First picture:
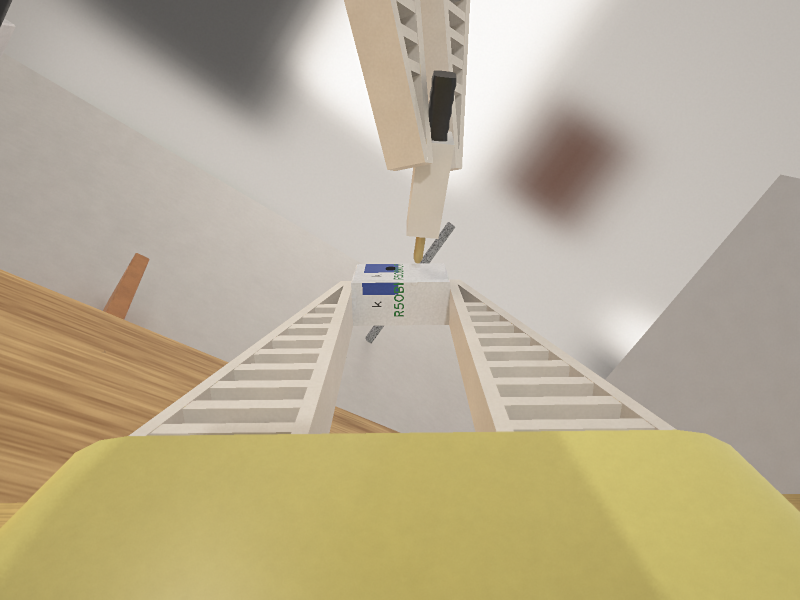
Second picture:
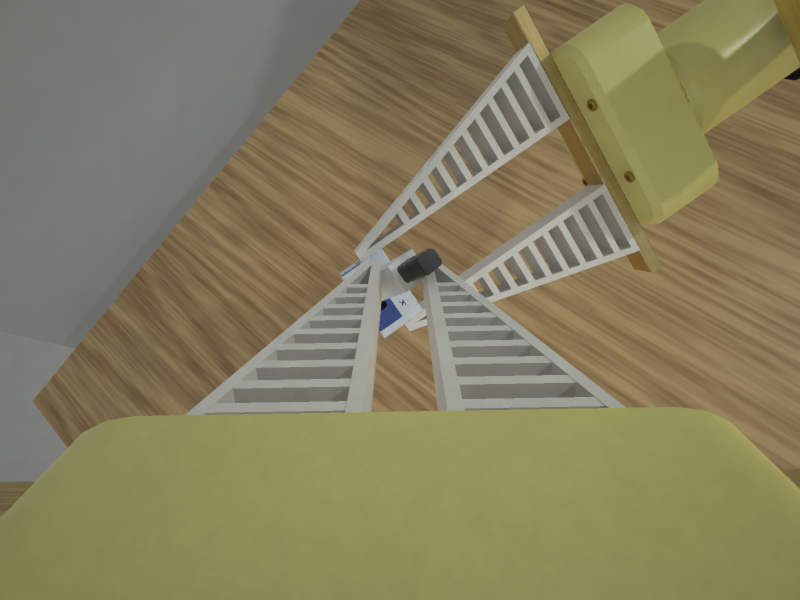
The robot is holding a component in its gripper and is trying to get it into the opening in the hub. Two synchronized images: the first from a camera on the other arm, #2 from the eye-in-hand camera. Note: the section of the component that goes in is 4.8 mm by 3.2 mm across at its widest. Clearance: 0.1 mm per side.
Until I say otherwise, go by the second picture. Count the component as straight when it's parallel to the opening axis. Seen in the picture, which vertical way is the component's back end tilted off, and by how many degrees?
Up, 16°
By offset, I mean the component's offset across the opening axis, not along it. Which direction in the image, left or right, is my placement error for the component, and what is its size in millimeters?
Left, 4.6 mm
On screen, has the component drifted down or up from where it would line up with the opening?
Up
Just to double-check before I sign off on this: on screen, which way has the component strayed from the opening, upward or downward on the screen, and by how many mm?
Upward, 8.3 mm
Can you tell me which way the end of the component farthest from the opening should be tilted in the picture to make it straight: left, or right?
Left
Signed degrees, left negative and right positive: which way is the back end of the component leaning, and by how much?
+11°
